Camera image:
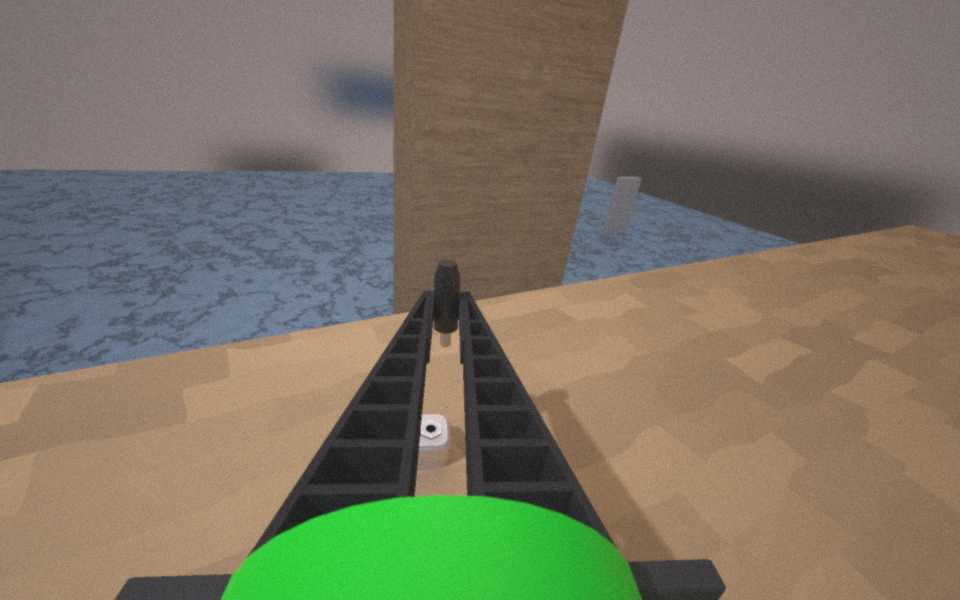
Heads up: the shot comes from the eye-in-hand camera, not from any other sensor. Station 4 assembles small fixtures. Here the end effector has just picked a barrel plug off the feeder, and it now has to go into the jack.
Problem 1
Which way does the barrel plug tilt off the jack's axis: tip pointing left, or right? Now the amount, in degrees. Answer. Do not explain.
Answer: 2° right
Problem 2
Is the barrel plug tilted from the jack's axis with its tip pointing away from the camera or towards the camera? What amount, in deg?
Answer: 1° towards
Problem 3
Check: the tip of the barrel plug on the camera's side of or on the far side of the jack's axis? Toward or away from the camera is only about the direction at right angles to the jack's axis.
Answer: far side
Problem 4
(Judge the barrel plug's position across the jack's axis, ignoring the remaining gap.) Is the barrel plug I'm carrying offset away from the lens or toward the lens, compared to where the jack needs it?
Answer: It's offset away from the lens.
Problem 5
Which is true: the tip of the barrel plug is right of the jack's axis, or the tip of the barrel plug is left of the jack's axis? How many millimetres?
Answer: 4.5 mm right
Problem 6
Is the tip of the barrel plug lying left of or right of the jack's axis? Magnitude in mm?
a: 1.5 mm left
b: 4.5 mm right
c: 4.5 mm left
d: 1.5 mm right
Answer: b
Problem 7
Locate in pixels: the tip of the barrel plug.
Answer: x=445, y=345
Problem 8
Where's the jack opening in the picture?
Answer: x=430, y=428
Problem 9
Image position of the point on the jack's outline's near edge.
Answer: x=430, y=432
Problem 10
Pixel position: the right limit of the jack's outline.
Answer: x=436, y=428
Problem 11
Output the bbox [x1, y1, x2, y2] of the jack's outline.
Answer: [425, 424, 436, 432]
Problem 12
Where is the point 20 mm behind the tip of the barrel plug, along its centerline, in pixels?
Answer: x=446, y=311
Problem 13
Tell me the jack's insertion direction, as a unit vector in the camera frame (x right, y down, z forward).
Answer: [-0.11, 0.87, 0.48]
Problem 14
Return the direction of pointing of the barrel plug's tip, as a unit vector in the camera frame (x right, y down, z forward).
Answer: [-0.07, 0.88, 0.47]
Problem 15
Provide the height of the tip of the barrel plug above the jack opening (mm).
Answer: 56.7
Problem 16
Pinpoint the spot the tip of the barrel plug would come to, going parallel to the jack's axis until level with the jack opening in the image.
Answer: x=439, y=425
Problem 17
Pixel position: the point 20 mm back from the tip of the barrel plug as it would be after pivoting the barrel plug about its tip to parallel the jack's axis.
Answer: x=448, y=311
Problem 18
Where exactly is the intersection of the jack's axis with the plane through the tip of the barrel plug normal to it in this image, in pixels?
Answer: x=436, y=347
